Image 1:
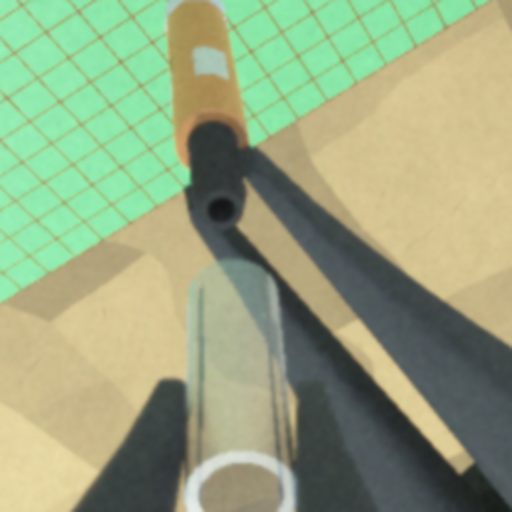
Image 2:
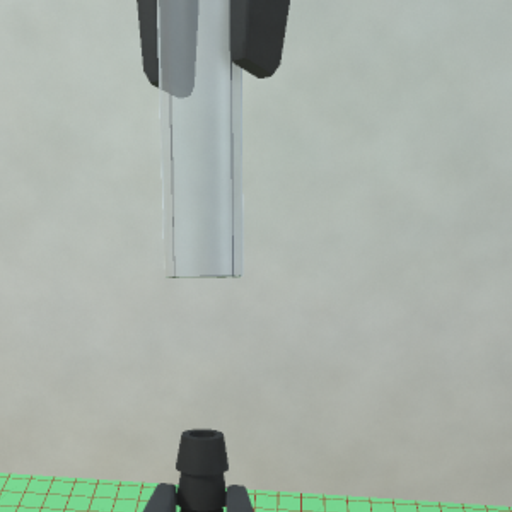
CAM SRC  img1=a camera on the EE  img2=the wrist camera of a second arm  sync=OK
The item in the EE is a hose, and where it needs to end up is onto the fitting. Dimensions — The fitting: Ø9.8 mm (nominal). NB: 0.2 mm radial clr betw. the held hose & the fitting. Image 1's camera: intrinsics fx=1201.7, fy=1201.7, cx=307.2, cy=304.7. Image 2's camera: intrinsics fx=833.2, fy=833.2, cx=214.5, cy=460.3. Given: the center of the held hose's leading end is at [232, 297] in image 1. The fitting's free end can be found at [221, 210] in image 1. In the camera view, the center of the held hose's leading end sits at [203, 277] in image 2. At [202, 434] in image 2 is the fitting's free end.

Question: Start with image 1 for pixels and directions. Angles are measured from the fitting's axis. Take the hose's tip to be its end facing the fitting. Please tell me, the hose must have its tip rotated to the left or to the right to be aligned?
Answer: To the left.
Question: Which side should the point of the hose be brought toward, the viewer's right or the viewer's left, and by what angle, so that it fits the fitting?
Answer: The viewer's left, 3°
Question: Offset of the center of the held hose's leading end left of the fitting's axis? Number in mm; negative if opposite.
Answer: 0.1
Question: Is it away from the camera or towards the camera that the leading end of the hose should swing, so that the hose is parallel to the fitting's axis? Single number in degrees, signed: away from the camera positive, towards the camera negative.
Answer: -1
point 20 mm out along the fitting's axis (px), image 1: [229, 270]
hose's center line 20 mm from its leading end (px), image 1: [236, 373]
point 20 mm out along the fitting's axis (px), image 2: [204, 322]
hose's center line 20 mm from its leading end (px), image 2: [201, 152]
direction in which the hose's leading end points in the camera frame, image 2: [0.01, 0.97, 0.24]
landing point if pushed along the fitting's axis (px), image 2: [202, 434]
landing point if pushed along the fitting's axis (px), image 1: [221, 210]
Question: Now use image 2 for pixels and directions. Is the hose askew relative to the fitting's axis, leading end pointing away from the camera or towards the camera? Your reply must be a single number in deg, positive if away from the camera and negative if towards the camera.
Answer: -2
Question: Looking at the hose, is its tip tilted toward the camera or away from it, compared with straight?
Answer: toward
